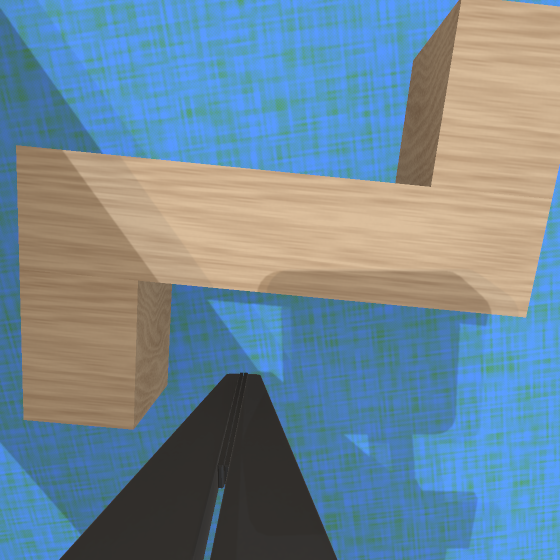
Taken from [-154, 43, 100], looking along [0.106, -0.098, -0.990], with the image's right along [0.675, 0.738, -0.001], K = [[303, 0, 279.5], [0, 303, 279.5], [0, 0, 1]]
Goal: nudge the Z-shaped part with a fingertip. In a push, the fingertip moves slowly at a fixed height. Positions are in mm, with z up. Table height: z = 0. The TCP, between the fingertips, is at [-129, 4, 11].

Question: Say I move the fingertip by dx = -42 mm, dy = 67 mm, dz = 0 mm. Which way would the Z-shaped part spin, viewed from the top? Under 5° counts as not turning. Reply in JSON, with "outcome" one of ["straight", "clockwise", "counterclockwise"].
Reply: {"outcome": "straight"}

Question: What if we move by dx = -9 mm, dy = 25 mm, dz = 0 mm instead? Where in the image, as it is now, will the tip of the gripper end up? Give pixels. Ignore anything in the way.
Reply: [283, 306]

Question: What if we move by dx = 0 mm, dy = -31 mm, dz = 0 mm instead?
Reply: [173, 442]

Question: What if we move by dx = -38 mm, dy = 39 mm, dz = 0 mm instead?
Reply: [251, 202]

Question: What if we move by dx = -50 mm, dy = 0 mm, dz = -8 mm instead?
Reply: [140, 260]
